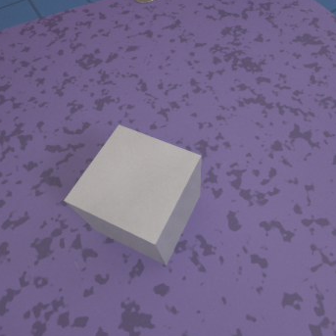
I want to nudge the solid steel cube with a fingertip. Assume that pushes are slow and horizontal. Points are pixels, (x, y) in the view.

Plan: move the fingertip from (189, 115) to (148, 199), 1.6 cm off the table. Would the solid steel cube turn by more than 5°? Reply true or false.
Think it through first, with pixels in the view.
In the view, it goes mostly down.
The center of mass is at (143, 197). Projected to the push's height, it's at (146, 203).
The push's line passes through the center of mass.
Pushing down, through the center of mass, slides it with almost no turn.
Answer: false
